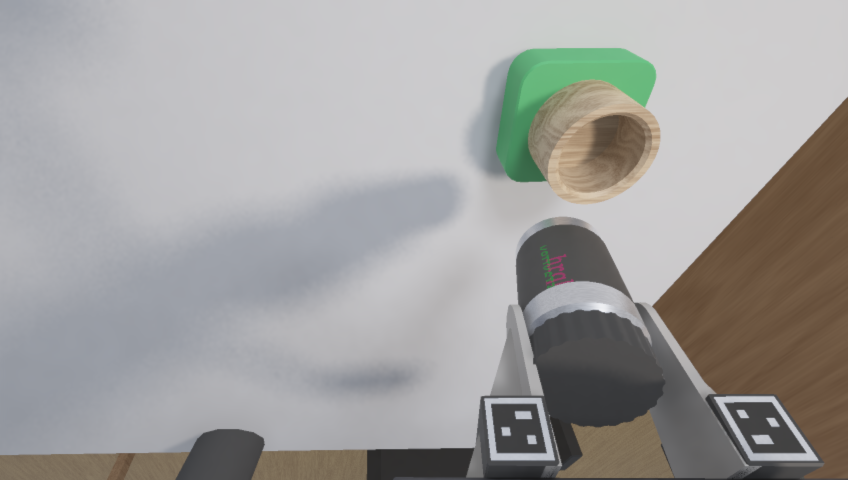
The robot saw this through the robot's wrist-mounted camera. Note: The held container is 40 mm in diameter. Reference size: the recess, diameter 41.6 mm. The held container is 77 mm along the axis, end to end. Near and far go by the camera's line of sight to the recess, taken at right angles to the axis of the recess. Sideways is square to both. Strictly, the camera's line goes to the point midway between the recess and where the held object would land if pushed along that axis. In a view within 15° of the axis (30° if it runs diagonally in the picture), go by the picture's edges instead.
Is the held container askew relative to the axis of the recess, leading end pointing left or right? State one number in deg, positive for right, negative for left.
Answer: 4
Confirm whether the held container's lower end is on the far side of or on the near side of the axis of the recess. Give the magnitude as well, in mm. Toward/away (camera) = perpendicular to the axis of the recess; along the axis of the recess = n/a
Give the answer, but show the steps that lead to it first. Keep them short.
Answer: Leading end at (558, 253), recess at (603, 158)
Gap along the axis ≈ 28.6 mm
Pushed straight in, it lands at (538, 216)
Its miss has a component of 13.6 px to the far side
Scale that way ≈ 1.48 px/mm
Offset = 13.6 / 1.48 = 9.2 mm
Answer: 9.2 mm to the far side
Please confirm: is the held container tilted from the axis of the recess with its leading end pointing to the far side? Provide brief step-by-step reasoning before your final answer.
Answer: If it were straight, the held container would be seen about 49° from end-on
It's seen about 31° from end-on
Its rear end leans 49 - 31 = 18° to the near side, so its leading end points to the far side
Answer: yes
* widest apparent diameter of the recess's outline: 98 px
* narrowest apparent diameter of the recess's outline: 66 px
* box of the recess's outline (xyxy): [560, 117, 647, 195]
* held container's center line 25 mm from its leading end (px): (566, 283)
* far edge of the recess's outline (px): (618, 185)
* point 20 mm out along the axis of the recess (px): (623, 181)
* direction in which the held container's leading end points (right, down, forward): [0.18, -0.48, 0.86]
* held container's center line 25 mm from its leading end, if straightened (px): (580, 293)
